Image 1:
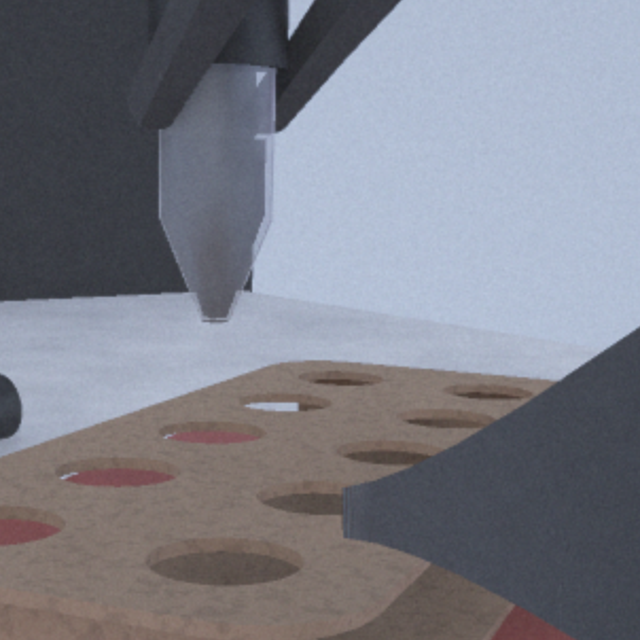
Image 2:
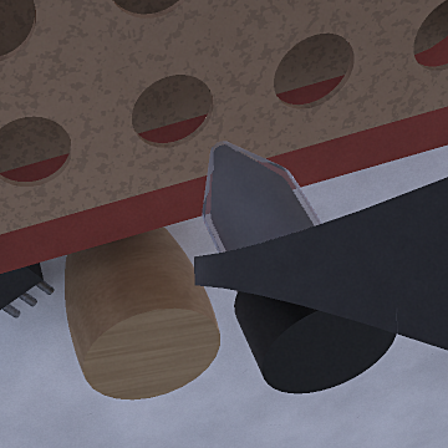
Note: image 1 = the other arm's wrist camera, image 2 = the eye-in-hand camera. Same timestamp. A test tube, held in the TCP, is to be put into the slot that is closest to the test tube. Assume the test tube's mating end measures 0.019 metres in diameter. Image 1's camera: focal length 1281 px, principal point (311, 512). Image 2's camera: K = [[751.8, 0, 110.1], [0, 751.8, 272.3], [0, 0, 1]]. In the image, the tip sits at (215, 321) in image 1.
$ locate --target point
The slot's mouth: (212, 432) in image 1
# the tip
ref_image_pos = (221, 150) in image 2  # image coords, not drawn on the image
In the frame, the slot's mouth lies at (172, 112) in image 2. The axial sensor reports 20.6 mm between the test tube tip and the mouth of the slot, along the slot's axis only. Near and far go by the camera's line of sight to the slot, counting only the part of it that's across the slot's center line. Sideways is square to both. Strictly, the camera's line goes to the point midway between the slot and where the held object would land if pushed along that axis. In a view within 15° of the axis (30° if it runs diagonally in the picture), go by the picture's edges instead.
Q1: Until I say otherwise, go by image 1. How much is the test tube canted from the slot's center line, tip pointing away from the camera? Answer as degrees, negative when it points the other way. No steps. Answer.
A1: 0
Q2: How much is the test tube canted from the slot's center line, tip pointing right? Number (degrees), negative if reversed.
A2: 0
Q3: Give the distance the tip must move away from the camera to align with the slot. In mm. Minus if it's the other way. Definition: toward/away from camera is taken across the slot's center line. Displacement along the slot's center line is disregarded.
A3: 5.6
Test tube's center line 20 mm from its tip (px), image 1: (216, 201)
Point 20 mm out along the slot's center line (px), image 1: (213, 320)
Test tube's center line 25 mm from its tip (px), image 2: (263, 228)
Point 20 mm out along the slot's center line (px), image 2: (198, 164)
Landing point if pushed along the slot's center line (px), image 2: (192, 97)
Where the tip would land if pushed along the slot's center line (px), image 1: (213, 438)
